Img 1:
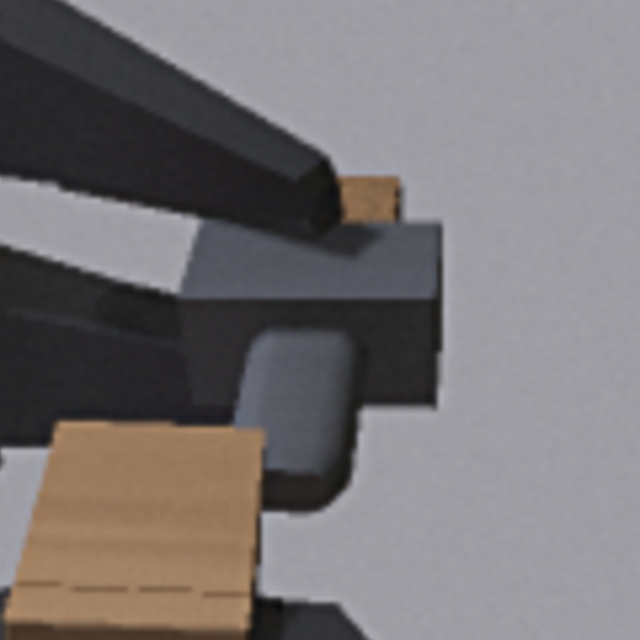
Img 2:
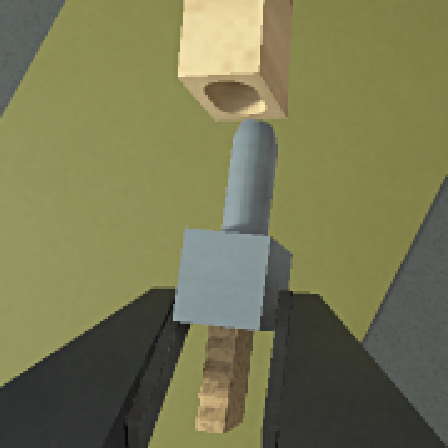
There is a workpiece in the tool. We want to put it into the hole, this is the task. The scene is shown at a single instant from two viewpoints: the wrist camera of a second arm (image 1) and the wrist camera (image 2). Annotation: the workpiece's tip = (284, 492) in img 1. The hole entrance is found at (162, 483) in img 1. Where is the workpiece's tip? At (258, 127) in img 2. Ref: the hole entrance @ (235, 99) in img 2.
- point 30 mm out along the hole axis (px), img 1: (192, 305)
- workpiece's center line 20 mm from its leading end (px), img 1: (309, 352)
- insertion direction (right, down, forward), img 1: [-0.02, 0.60, -0.80]
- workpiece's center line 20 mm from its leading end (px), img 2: (243, 244)
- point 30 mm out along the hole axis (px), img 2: (222, 291)
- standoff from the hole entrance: 0.6 mm
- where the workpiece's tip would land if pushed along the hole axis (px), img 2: (258, 123)
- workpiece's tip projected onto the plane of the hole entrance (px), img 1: (283, 496)
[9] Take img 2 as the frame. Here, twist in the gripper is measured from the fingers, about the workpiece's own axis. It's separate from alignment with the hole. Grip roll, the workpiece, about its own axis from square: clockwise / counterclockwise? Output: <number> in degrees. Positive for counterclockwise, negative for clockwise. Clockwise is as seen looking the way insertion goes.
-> 6
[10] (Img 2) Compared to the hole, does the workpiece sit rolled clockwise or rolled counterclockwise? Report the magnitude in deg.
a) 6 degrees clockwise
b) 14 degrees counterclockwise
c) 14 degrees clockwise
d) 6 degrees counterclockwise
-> a
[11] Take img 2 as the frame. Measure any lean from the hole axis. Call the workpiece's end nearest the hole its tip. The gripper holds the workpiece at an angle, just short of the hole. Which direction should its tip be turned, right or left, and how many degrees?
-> Left, 4 degrees
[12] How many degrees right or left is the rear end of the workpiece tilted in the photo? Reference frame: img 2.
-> 4° left.
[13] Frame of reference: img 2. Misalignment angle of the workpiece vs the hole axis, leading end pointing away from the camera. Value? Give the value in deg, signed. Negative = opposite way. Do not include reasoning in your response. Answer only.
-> -6
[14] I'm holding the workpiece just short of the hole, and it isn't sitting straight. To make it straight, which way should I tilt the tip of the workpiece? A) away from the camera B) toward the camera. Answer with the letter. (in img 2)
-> A
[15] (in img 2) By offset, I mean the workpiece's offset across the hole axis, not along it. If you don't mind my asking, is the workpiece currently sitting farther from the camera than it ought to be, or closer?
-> farther
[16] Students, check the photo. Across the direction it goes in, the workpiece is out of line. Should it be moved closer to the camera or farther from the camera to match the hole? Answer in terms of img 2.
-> Closer
